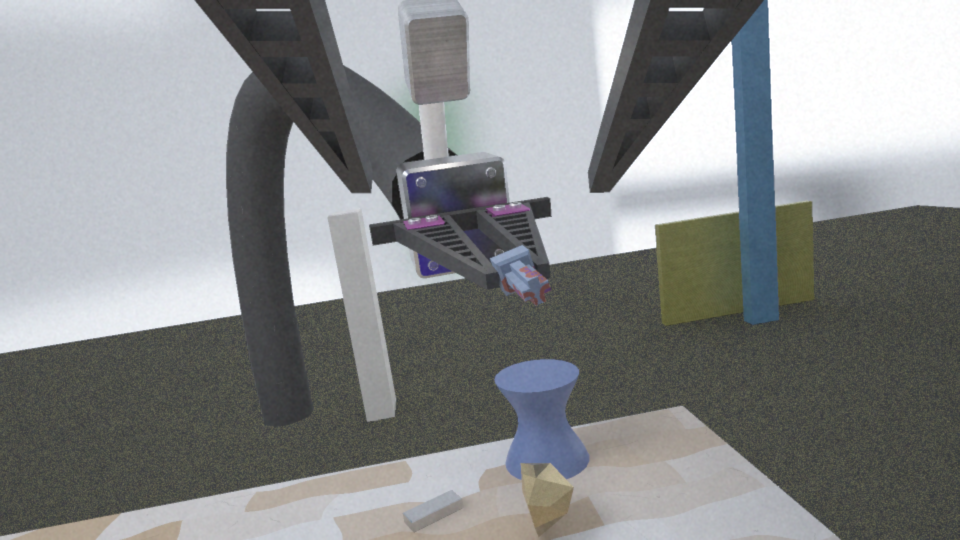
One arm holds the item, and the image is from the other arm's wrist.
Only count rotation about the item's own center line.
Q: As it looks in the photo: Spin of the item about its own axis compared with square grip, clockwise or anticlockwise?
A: anticlockwise
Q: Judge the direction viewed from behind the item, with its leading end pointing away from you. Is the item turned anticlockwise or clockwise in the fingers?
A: clockwise
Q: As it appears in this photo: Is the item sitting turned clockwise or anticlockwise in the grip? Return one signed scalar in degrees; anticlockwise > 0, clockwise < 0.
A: 13
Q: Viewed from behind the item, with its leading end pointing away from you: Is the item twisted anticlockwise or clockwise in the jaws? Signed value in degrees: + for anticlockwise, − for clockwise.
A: -13
